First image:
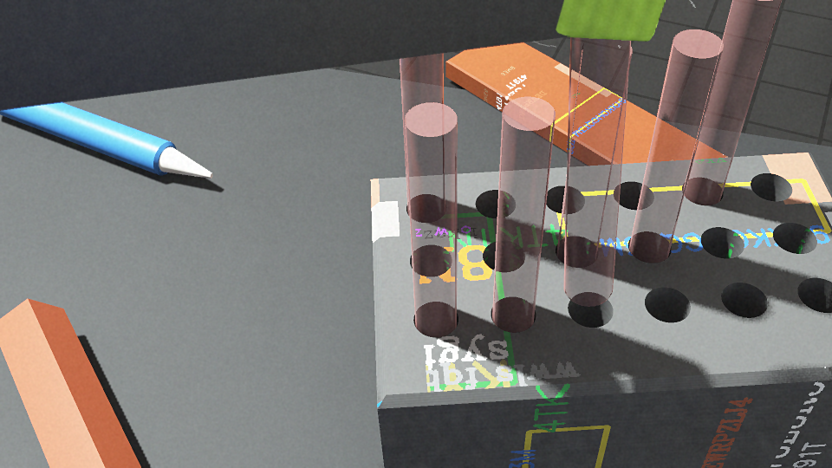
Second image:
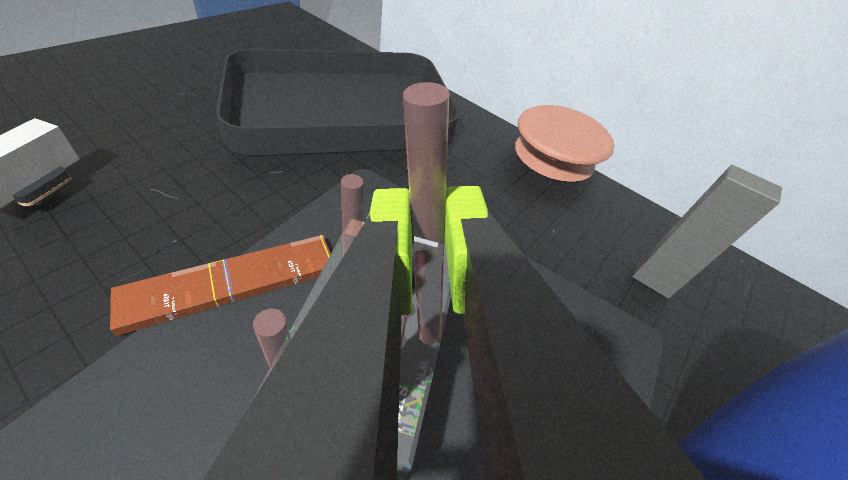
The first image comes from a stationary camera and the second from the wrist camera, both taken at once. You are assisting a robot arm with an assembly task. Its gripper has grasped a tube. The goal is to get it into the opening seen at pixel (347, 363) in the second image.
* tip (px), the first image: (588, 291)
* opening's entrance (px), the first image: (504, 256)
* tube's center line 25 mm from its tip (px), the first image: (593, 182)
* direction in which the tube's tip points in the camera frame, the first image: [0.08, 0.78, 0.62]
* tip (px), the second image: (429, 335)
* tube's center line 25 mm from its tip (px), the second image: (429, 301)
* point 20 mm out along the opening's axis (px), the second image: (346, 342)
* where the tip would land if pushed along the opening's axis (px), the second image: (421, 359)
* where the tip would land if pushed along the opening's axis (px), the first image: (575, 364)

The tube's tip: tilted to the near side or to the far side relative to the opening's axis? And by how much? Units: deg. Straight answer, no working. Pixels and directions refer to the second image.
1.0° to the far side

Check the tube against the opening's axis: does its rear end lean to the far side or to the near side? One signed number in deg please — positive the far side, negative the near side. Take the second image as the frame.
-1.0

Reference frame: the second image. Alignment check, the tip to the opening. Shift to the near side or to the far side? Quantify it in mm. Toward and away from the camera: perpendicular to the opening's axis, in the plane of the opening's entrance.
6.2 mm to the near side

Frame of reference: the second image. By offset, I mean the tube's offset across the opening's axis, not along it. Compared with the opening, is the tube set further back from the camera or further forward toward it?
Further back

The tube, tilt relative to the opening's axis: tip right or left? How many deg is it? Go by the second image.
9.1° right

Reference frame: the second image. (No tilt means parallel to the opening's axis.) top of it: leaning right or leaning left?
left

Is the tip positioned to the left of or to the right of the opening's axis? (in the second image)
right
